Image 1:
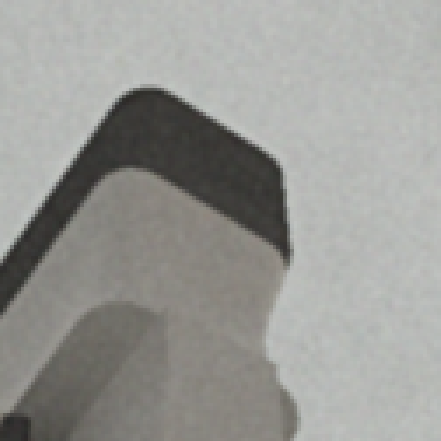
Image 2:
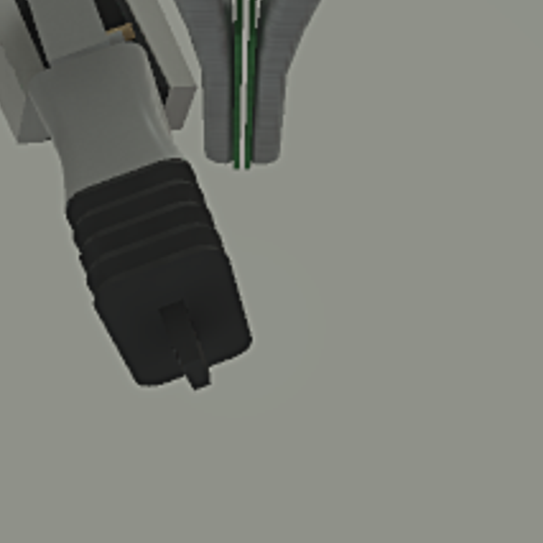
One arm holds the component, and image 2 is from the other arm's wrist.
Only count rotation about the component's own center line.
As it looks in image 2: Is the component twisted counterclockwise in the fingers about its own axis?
yes
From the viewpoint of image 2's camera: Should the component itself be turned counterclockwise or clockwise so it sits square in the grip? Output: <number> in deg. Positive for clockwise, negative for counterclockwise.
27
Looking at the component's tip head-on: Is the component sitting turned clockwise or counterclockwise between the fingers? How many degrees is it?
counterclockwise, 27 degrees
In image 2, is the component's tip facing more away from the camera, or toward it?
toward
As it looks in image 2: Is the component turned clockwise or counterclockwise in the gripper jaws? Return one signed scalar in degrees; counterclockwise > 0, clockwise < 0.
27
